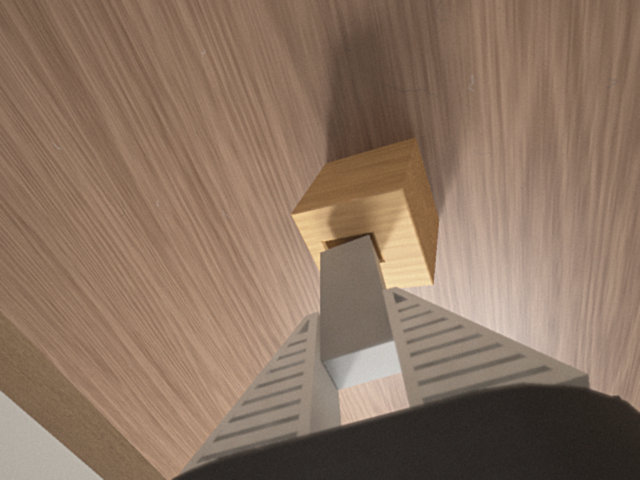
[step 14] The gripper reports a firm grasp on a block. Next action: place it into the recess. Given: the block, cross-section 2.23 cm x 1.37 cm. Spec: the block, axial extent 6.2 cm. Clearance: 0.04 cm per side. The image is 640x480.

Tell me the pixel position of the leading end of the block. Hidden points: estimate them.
(349, 255)
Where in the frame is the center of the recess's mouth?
(352, 251)
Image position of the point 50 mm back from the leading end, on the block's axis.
(360, 336)
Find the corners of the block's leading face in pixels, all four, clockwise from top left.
(321, 252), (367, 235), (377, 259), (332, 274)
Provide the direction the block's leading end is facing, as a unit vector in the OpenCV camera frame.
[0.00, -0.47, 0.88]
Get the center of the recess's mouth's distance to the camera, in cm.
16.5 cm
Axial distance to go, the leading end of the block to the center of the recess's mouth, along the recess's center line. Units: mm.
4.6 mm
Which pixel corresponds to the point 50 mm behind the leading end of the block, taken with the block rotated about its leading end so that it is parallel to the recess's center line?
(314, 346)
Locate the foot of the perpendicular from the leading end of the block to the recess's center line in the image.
(350, 257)
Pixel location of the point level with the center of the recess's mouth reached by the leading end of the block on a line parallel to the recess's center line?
(352, 249)
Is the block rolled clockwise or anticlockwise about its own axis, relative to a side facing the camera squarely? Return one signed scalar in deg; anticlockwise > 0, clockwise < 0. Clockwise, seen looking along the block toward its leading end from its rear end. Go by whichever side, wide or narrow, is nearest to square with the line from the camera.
+13.4
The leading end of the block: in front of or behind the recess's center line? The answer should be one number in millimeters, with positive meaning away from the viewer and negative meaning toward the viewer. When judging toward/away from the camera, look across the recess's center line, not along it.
-0.8
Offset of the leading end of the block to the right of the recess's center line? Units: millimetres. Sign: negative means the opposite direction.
-0.6
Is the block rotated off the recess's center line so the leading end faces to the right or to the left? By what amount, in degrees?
Left, 14.4°
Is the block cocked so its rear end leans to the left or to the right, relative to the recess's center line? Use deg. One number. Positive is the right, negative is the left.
+14.4
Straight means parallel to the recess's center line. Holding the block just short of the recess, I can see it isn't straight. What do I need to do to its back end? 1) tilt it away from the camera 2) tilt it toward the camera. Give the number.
1
